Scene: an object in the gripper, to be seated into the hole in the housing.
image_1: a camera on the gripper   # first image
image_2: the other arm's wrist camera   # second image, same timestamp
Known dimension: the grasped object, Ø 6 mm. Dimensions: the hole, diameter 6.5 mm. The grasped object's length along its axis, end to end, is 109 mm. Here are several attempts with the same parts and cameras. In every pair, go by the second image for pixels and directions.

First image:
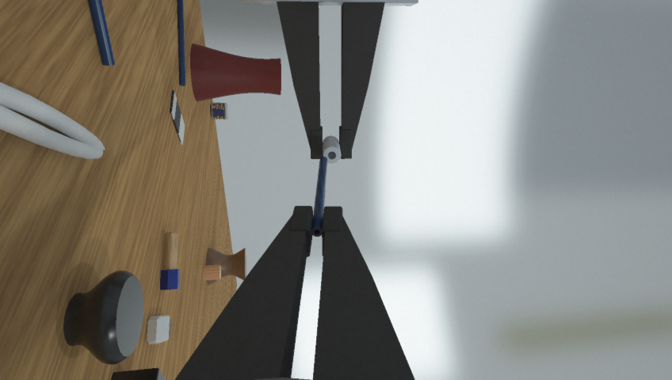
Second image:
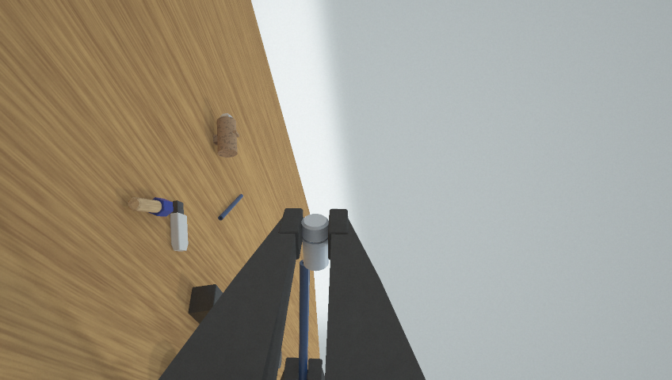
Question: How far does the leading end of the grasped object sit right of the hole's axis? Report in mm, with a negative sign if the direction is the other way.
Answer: -6

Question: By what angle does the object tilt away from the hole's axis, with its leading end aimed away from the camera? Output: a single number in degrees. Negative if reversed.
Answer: +2
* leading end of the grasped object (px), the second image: (304,262)
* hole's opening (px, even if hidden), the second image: (316,262)
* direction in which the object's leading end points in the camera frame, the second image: [0.06, -0.87, -0.49]

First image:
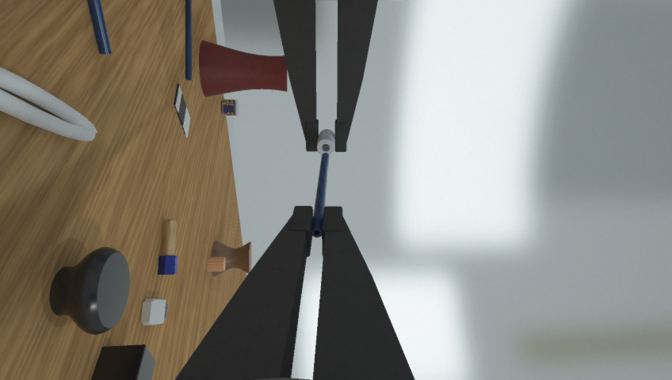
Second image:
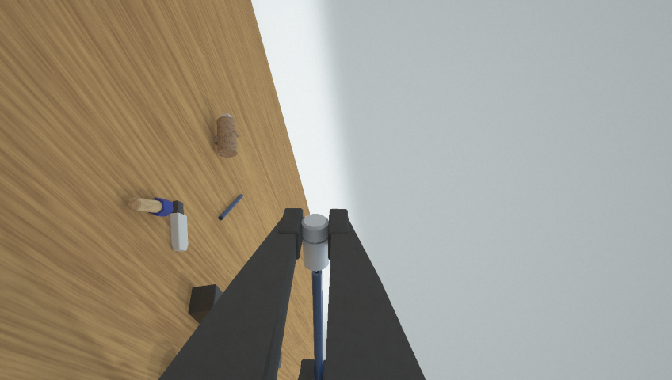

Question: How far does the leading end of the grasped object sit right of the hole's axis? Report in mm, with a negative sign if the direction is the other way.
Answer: 0

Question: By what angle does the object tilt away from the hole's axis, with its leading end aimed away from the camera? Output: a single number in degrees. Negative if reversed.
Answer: 0
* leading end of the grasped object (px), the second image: (317,271)
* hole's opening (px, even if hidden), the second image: (316,262)
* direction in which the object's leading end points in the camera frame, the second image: [0.02, -0.85, -0.52]
